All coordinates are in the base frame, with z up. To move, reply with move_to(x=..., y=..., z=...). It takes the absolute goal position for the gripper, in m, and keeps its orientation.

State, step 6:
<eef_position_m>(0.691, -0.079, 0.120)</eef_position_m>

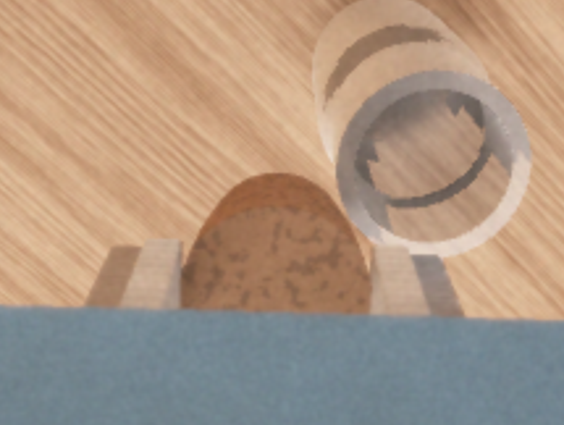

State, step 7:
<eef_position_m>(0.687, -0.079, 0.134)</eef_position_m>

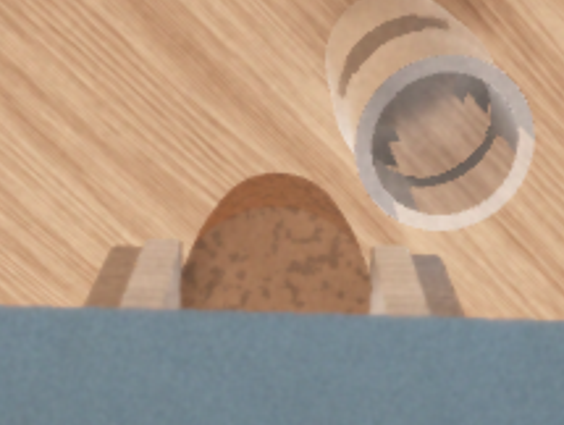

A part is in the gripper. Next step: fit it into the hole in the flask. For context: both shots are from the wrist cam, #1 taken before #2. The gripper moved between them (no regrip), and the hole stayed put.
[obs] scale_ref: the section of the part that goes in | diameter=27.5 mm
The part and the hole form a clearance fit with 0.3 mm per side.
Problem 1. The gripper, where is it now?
(0.687, -0.079, 0.134)

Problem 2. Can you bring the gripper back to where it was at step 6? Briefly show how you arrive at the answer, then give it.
Now at (0.687, -0.079, 0.134)
Move by (0.004, 0.000, -0.014)
x: 0.687 + 0.004 = 0.691
y: -0.079 + 0.000 = -0.079
z: 0.134 - 0.014 = 0.120
Answer: move_to(x=0.691, y=-0.079, z=0.120)
